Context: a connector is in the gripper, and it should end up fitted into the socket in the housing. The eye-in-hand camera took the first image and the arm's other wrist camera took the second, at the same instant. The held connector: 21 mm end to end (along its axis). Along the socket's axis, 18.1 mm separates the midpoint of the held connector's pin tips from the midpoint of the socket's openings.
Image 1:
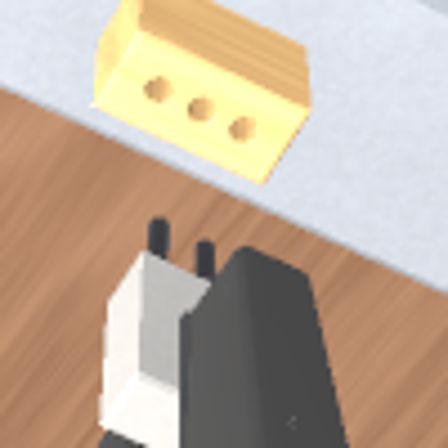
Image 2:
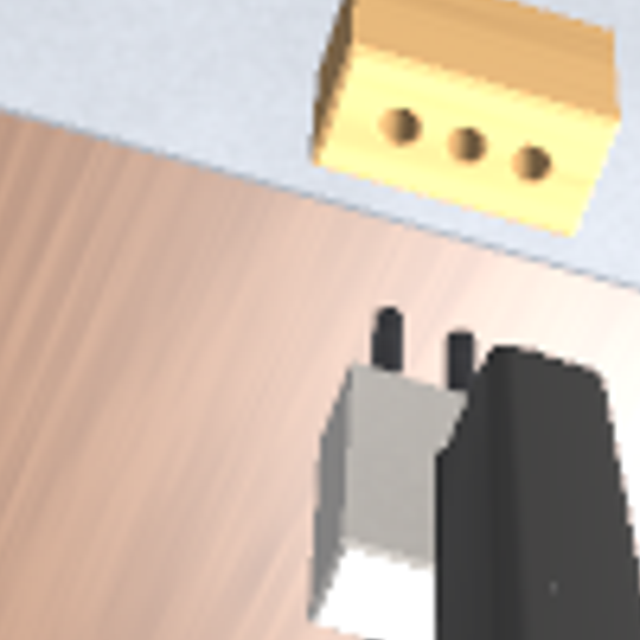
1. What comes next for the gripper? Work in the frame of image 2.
It's lined up and straight, so guide it straight in.
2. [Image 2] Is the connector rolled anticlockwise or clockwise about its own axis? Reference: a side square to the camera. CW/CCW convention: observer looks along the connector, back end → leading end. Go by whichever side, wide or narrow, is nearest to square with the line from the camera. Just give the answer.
Clockwise
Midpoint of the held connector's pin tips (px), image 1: [205, 248]
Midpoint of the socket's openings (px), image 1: [202, 111]
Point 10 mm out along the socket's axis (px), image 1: [203, 183]
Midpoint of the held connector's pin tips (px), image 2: [460, 340]
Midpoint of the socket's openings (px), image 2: [464, 146]
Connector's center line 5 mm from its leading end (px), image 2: [460, 402]
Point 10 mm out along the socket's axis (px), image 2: [463, 248]
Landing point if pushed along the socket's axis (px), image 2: [461, 146]
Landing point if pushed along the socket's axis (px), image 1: [204, 111]
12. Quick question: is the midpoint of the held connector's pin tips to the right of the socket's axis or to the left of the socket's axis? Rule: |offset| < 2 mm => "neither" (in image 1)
neither
